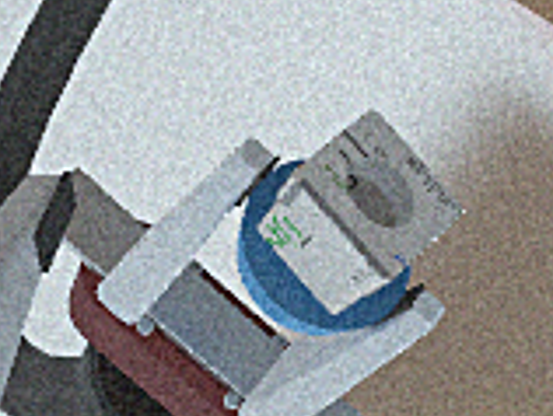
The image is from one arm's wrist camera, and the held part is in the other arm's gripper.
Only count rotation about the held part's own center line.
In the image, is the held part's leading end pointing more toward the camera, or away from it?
toward
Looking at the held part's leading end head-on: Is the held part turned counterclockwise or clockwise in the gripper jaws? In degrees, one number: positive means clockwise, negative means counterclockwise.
9
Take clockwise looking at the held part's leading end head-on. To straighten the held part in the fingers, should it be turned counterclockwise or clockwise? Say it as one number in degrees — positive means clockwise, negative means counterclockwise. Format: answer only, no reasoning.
-9
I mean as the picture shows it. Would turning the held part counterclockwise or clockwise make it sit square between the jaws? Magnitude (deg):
counterclockwise, 9°
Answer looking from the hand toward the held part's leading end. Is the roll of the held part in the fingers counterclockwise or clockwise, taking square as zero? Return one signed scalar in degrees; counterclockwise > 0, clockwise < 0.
9
